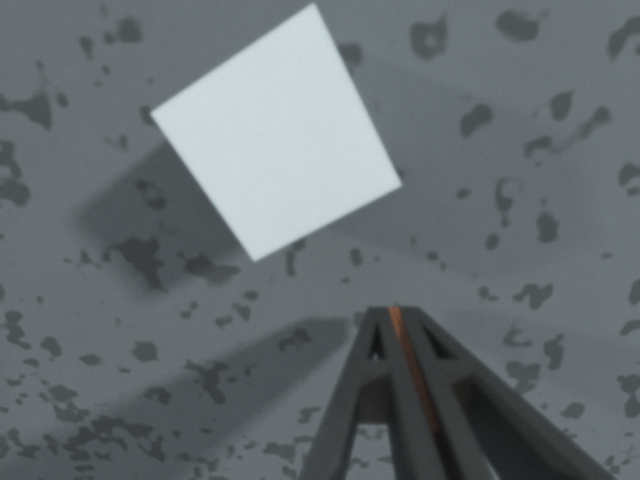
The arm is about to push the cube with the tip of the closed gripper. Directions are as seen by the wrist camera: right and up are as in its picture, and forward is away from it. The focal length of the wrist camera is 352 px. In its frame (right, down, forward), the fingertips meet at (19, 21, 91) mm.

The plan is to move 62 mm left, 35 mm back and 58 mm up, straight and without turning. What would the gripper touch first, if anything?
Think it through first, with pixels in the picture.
Path of the gripper's tip: (392, 320) to (46, 6)
Height above the table: 13 mm to 24 mm
After 28 mm, a finger hits the cube at (258, 257).
Answer: The cube

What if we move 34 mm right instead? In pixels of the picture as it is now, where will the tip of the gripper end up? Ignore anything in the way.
(525, 320)

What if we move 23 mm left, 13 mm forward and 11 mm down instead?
(306, 346)
